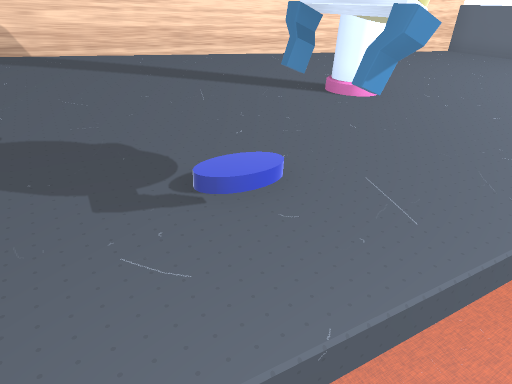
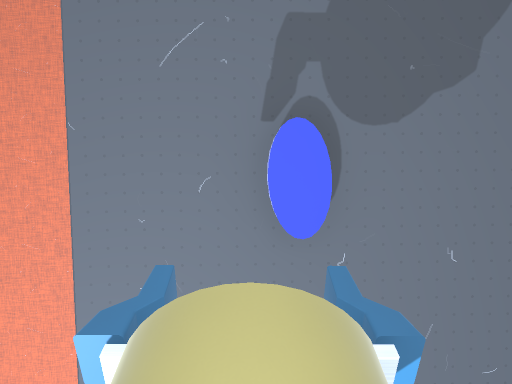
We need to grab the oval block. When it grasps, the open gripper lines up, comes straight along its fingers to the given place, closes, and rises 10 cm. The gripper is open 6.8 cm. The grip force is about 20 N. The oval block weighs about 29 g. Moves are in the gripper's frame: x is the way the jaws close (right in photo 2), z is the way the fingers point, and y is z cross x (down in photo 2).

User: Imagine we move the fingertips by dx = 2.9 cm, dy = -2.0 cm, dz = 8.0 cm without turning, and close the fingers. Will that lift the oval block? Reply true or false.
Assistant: true
